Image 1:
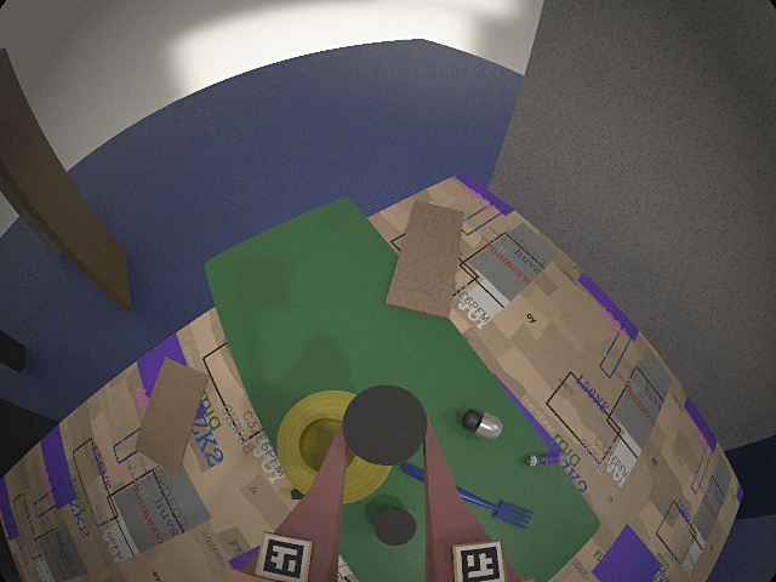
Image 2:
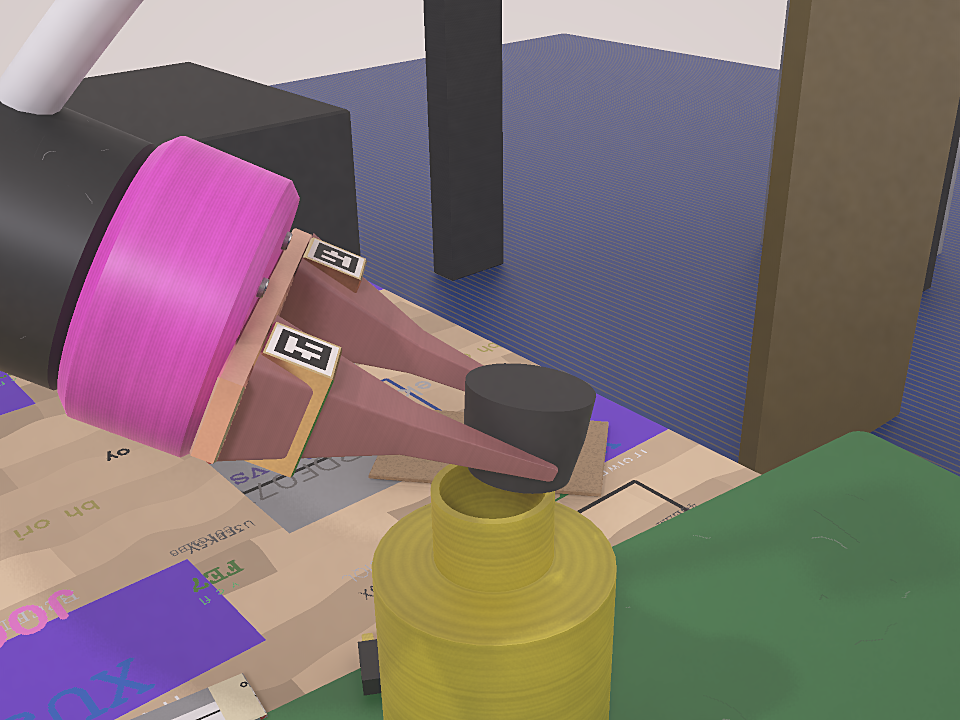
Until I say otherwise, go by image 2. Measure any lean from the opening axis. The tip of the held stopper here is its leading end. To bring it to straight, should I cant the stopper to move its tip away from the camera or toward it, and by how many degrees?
Tip away from the camera, 8.1°
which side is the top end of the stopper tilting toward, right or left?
right
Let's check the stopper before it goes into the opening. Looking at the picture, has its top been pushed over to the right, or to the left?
Right
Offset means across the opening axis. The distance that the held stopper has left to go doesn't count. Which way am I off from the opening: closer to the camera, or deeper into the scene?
Closer to the camera.
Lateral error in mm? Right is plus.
7.5 mm
